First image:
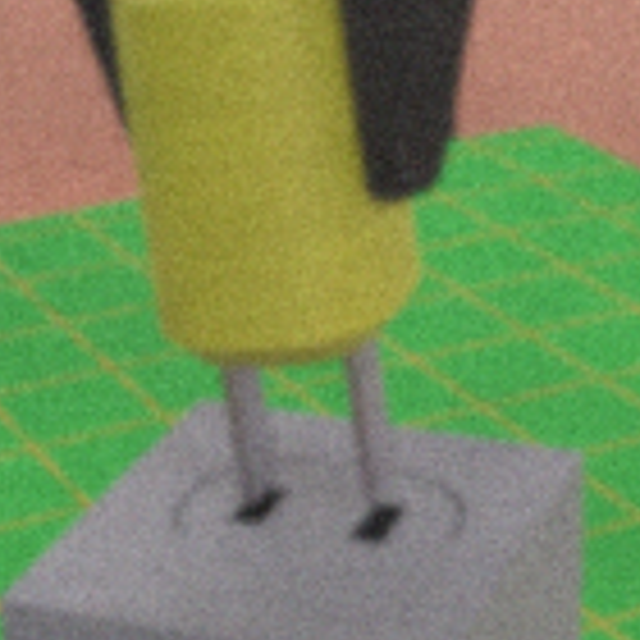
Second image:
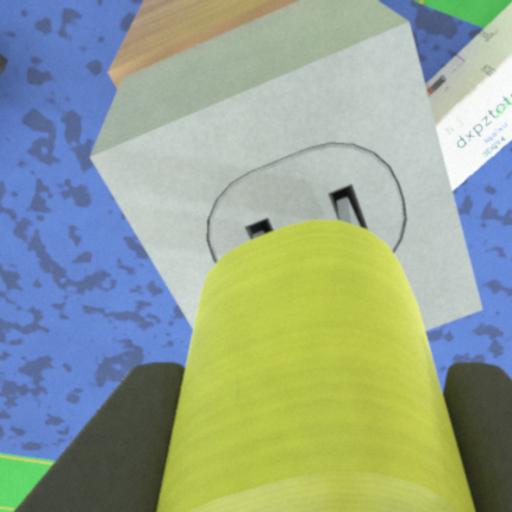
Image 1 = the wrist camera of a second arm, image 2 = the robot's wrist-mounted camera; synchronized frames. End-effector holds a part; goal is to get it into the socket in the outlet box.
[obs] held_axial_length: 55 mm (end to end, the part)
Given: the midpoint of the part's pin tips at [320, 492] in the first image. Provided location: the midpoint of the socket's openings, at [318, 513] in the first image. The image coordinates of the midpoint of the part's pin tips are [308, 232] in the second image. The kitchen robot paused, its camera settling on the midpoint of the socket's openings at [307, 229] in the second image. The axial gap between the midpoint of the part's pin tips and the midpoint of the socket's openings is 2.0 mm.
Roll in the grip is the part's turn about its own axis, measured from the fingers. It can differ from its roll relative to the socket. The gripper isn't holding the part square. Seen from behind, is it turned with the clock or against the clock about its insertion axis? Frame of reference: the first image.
It's turned against the clock.
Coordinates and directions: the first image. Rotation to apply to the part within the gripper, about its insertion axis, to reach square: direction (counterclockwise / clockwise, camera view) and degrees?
clockwise, 24°
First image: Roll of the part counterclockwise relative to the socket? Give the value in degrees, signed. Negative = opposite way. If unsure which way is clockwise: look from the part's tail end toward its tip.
4
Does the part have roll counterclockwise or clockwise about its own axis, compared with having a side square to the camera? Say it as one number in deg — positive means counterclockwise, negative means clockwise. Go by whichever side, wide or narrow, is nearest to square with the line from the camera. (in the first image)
-22
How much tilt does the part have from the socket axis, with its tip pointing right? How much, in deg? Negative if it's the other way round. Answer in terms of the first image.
7
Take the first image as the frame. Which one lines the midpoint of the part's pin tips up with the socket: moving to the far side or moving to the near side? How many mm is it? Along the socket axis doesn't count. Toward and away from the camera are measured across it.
1 mm to the near side
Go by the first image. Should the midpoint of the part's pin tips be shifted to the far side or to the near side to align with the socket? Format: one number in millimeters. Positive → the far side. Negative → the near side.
-1
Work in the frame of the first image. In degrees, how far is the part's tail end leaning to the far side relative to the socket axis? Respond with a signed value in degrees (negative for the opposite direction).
3
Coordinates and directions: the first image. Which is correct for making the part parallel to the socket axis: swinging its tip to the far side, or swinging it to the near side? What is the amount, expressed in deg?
3 deg to the far side
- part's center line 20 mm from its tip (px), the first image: [290, 300]
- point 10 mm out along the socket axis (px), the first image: [315, 420]
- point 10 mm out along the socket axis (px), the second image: [318, 264]
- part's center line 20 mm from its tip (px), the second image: [312, 320]
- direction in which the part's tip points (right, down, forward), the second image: [0.00, -0.57, 0.82]
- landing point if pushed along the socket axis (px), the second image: [306, 226]
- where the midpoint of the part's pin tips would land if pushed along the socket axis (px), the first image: [320, 510]
